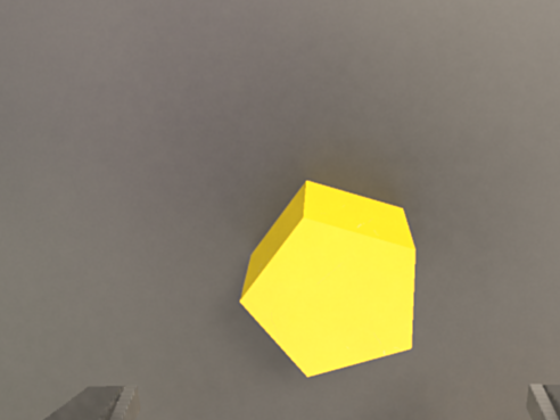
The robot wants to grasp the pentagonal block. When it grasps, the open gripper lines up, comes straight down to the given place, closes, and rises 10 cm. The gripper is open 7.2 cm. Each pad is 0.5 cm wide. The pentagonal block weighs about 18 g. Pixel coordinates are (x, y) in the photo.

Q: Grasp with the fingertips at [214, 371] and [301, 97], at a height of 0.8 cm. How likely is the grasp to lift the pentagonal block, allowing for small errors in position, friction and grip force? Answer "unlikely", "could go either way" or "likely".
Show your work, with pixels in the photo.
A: Way in: clear.
The fingers overlap it by 1.3 cm from their tips.
They only catch its edge, so the first finger pushes it aside.
Answer: unlikely
